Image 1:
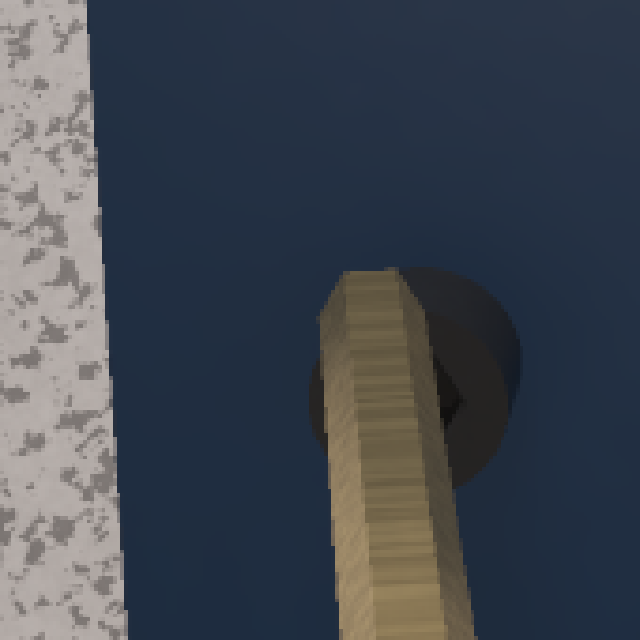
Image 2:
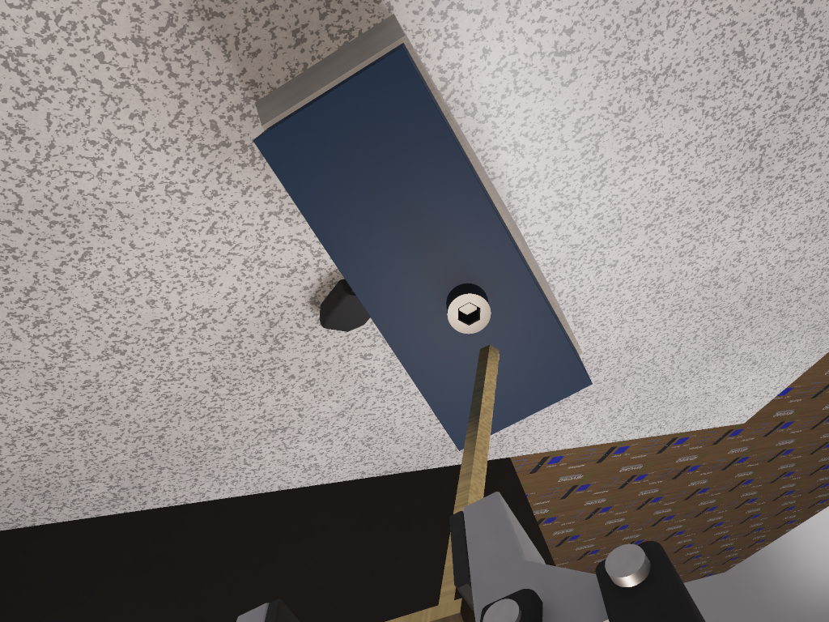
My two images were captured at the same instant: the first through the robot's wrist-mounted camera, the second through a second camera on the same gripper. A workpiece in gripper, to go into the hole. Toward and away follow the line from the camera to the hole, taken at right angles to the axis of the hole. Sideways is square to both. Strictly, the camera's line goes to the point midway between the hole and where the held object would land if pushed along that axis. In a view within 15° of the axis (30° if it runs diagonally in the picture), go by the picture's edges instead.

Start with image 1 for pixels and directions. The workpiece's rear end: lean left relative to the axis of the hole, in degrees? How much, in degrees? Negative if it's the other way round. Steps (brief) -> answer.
Leading end at [371, 311]
30 mm back along its center line: [399, 561]
If it were straight, that would be at [265, 551]
The difference has a component of 128.0 px right
At about 25.72 px/mm, that's 128.0 / 25.72 = 5.0 mm
Its rear end leans asin(5.0 / 30) = 10° that way, so its leading end points left
Answer: -10
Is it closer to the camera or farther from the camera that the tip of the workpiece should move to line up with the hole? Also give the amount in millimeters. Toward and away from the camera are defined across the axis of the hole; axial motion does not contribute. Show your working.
Image 1: leading end at [371, 311], hole at [408, 404]
Image 2: leading end at [489, 353], hole at [469, 313]
Let g be the gap along the axis, d the offset away from image 1's camera, and s the offset to the right in image 1
s ≈ -3.3 mm
In image 1 it looks -3.5 mm out along the axis: 0.36 g + 0.93 d + 0.02 s = -3.5
In image 2 it looks 9.6 mm out along the axis: 0.39 g - 0.92 d - 0.06 s = 9.6
Solving: g = 8.0 mm, d = -6.8 mm
Answer: farther, 6.8 mm
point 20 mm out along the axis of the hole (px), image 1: [350, 555]
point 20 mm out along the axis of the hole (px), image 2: [475, 350]
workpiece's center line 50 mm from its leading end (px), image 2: [469, 501]
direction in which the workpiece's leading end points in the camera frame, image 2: [0.16, -0.44, 0.89]
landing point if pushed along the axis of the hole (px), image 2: [486, 338]
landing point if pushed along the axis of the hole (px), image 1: [394, 260]
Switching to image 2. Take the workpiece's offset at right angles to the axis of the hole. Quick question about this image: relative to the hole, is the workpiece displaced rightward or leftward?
It's displaced rightward.
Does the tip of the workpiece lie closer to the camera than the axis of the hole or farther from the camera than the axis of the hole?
farther
